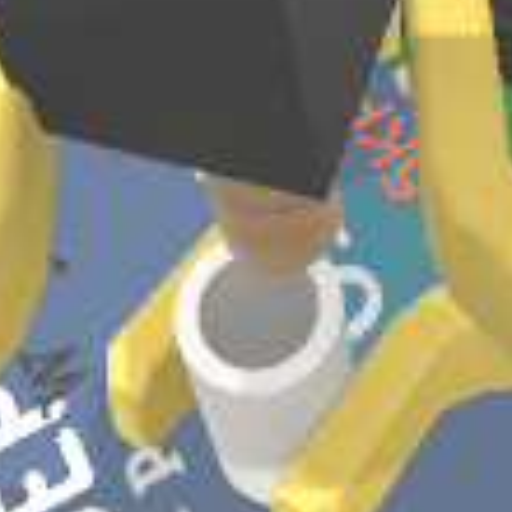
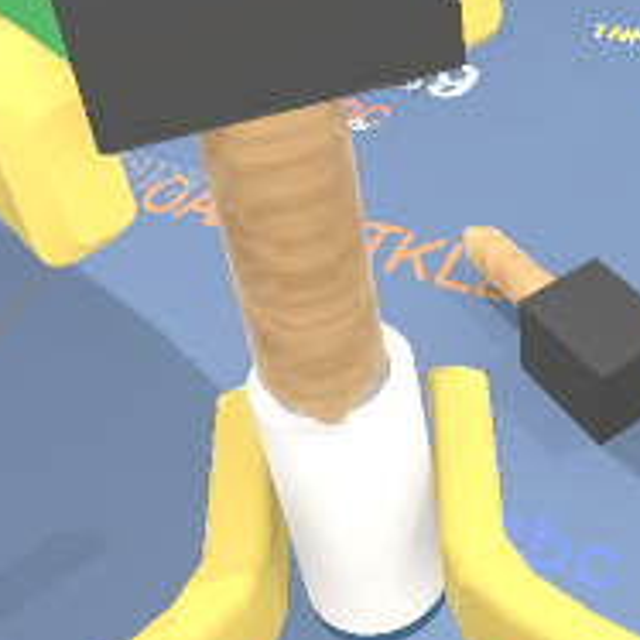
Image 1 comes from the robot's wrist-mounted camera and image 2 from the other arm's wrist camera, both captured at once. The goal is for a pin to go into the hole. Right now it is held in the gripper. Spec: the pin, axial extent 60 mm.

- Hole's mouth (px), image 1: [258, 308]
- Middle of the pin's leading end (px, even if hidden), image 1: [290, 250]
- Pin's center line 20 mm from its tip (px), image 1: [258, 129]
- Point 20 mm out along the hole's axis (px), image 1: [229, 192]
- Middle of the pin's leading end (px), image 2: [332, 413]
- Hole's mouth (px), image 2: [330, 372]
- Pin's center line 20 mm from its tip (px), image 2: [289, 207]
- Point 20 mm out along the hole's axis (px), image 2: [283, 176]
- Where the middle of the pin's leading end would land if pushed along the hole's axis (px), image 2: [333, 419]
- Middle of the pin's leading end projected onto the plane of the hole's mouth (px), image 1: [291, 254]
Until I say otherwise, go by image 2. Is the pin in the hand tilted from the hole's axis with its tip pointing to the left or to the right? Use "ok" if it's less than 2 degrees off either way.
ok
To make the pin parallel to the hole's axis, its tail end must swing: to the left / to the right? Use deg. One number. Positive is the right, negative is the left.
-2
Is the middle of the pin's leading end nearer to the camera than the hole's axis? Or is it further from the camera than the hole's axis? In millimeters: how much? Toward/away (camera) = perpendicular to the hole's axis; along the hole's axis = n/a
Nearer, 5 mm
